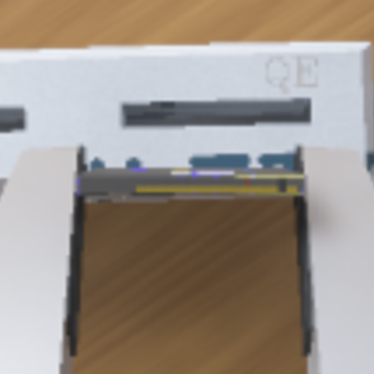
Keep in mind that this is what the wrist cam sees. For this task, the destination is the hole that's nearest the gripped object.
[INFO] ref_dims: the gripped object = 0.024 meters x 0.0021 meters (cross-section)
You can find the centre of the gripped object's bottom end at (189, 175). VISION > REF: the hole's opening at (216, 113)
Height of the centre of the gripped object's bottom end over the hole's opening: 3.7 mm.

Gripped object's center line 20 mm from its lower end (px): (190, 180)
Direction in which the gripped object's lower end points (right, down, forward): [0.00, -0.07, 1.00]
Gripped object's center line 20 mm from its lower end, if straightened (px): (189, 156)
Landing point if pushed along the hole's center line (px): (189, 178)
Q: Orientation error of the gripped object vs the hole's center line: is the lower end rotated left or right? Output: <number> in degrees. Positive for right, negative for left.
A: 0
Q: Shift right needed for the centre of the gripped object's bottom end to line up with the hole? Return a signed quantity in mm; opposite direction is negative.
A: +4
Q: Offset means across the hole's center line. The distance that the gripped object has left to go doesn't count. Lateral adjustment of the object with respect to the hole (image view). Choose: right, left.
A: Right
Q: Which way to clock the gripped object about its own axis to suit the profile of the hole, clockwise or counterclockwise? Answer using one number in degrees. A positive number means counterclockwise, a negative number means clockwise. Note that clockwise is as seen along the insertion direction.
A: +2
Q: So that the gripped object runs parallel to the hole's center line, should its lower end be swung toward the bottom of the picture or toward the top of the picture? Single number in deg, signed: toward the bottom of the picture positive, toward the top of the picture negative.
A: +8
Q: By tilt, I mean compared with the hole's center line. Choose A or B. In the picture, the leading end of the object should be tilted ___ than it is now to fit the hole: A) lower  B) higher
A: A
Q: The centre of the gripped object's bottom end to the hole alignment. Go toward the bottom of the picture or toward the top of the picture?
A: Up
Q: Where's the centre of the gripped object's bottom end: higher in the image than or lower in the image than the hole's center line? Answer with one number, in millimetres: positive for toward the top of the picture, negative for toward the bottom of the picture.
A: -9
